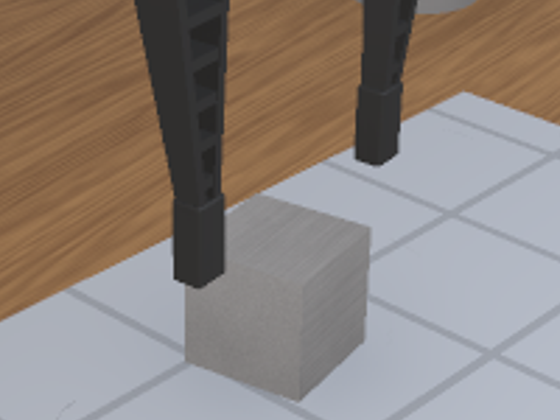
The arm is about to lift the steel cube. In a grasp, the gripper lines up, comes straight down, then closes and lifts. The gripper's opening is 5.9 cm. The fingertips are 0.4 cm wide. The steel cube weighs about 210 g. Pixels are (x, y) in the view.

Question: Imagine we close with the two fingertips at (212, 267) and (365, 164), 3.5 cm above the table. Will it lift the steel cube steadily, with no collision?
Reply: No.
